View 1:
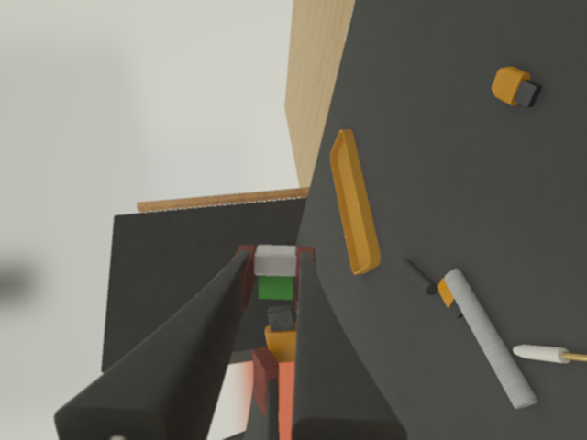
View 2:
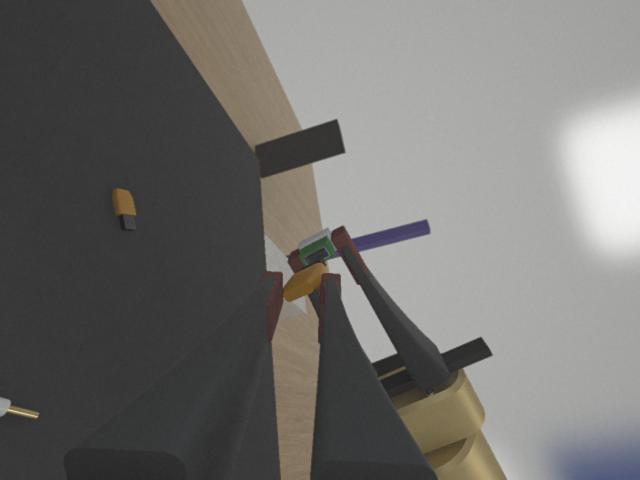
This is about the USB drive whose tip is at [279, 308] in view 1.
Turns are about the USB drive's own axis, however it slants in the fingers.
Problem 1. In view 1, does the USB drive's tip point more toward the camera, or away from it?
Toward
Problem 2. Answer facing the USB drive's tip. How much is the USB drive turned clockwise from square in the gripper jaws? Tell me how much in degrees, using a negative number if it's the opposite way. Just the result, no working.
30
